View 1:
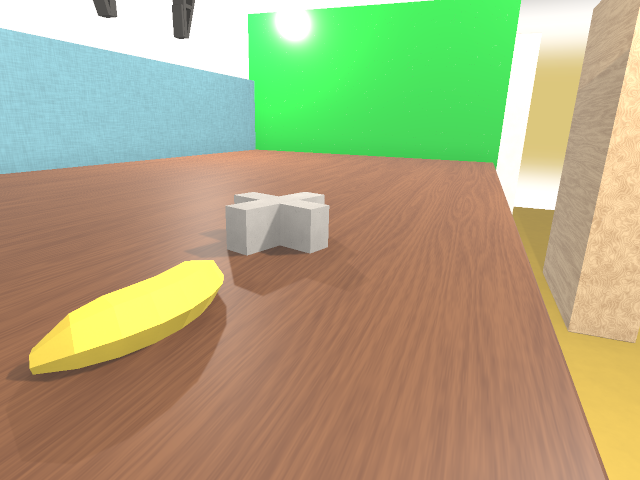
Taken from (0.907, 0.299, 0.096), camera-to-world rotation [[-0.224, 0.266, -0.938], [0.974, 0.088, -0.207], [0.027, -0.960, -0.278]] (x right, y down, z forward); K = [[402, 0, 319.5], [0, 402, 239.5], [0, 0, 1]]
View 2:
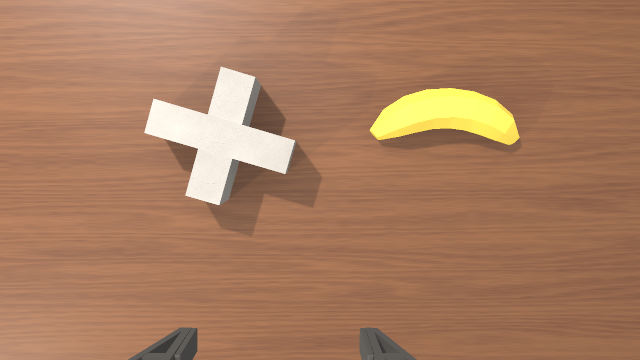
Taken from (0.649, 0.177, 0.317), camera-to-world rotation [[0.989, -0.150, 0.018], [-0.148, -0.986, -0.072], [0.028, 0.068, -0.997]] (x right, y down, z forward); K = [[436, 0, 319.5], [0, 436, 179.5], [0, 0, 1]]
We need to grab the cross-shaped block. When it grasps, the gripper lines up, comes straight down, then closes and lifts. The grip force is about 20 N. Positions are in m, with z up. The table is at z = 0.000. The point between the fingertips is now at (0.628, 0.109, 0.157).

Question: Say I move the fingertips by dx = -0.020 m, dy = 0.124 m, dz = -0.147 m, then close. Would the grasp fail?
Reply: No.

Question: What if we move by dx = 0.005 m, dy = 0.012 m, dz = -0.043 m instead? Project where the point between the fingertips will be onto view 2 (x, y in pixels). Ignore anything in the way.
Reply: (291, 273)

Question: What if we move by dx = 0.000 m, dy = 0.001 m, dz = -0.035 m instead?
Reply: (283, 303)

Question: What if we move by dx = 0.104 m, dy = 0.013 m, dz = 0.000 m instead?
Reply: (545, 263)

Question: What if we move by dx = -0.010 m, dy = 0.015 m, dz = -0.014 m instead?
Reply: (251, 293)
